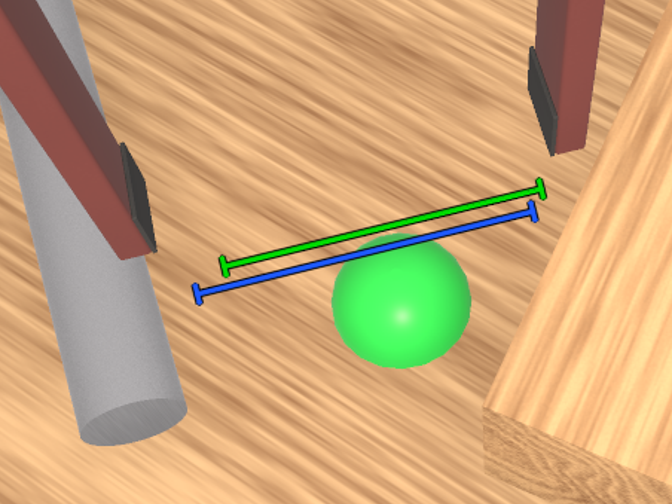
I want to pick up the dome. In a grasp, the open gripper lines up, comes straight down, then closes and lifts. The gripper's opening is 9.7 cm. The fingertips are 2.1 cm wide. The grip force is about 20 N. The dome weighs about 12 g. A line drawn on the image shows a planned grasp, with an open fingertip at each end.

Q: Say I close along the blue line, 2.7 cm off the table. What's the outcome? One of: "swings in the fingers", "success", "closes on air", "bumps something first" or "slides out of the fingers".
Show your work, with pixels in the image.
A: Open fingertips: [197, 294] and [532, 211]
Way in: clear.
Between the pads: nothing. They close 0.6 cm short of it.
Answer: closes on air
